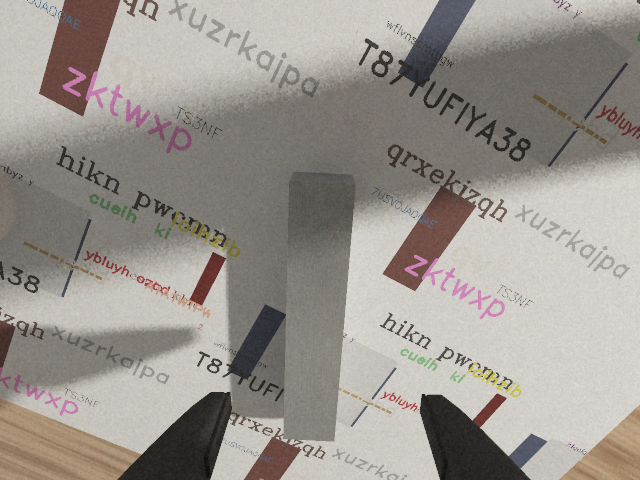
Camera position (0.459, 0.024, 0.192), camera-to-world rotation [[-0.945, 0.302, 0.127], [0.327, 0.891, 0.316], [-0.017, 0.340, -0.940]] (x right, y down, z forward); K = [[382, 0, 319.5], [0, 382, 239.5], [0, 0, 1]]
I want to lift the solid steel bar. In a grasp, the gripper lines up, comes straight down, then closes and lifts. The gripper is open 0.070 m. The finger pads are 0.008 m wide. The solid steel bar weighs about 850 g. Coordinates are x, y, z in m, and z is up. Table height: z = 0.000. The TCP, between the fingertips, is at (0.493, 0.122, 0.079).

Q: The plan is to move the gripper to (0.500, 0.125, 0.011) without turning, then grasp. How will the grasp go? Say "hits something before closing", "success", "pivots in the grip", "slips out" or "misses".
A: success

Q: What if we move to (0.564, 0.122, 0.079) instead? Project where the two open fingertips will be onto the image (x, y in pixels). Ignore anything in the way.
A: (67, 445) and (243, 447)

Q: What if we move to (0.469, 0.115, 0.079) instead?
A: (285, 367) and (483, 369)

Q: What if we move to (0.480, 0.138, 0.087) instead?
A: (277, 441) and (472, 443)

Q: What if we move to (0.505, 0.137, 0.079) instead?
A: (218, 436) and (399, 439)
